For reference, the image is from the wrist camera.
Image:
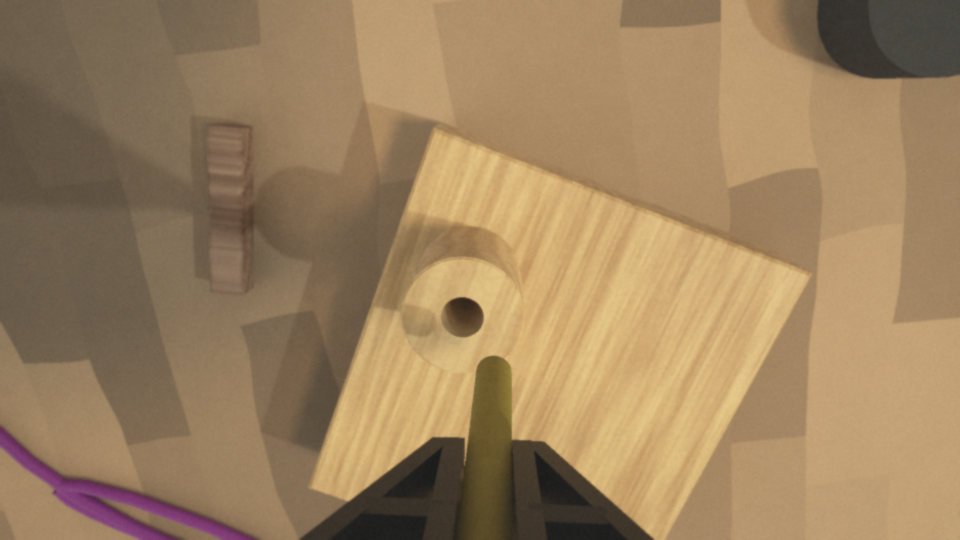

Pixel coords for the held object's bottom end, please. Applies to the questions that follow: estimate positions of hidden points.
[493, 371]
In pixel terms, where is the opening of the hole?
[462, 317]
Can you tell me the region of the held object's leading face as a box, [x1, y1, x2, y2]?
[476, 355, 511, 388]
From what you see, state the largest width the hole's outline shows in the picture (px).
43
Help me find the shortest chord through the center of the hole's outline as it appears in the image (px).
40
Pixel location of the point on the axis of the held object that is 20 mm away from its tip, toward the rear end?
[489, 451]
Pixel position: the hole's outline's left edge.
[441, 315]
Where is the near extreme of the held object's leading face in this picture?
[495, 355]
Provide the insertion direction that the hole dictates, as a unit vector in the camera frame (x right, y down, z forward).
[0.03, -0.28, 0.96]
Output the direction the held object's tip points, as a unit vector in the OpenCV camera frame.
[0.05, -0.28, 0.96]
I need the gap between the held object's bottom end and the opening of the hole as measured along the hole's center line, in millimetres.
13
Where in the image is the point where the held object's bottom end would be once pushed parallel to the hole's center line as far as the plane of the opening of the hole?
[494, 337]
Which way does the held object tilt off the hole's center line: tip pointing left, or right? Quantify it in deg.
0.9° right
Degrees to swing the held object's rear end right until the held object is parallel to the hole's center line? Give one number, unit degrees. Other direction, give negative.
0.9
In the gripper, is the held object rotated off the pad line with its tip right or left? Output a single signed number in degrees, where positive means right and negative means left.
0.9
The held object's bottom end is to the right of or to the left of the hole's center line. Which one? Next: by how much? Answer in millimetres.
5 mm right
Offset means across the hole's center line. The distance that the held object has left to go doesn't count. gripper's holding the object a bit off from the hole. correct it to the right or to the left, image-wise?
to the left
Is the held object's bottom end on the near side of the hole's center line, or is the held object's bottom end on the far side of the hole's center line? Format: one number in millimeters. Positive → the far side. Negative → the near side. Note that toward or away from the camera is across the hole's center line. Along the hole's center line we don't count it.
3
